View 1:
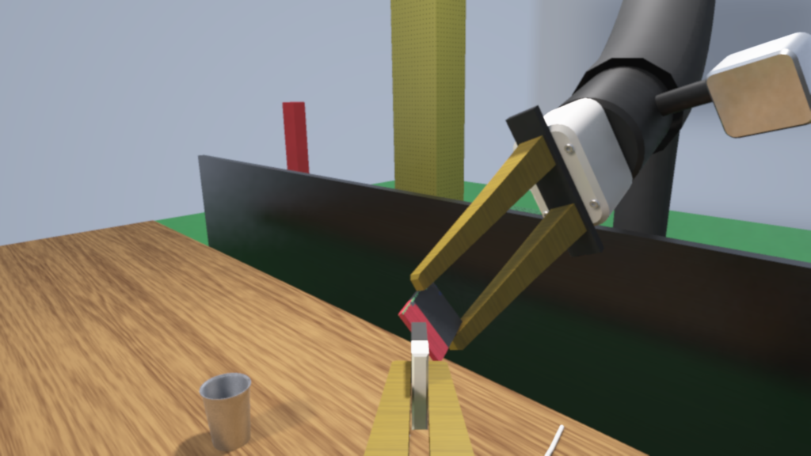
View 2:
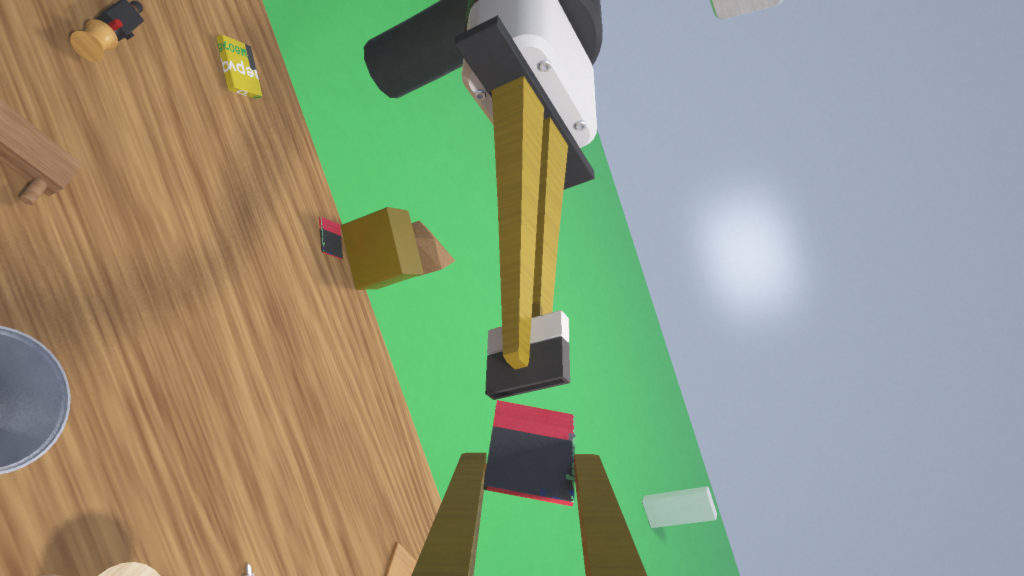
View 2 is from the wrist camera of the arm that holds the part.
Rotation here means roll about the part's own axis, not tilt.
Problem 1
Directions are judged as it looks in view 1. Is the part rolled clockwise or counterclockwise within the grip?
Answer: Counterclockwise
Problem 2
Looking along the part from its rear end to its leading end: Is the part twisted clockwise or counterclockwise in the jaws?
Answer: Clockwise
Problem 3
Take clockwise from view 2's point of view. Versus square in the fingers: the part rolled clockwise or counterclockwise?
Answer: Clockwise
